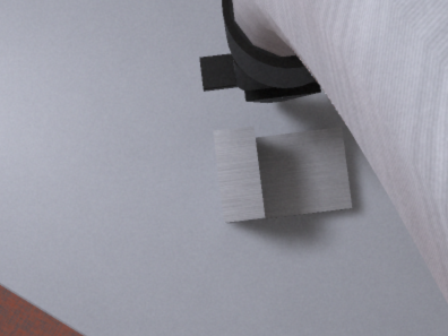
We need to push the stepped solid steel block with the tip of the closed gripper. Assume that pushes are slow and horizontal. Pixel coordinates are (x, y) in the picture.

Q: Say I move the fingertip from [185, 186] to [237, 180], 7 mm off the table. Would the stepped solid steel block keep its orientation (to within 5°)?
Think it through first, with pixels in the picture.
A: In the picture, it goes mostly right.
The center of mass is at [263, 176].
The push's line passes through the center of mass.
Pushing right, through the center of mass, slides it with almost no turn.
Answer: Yes.
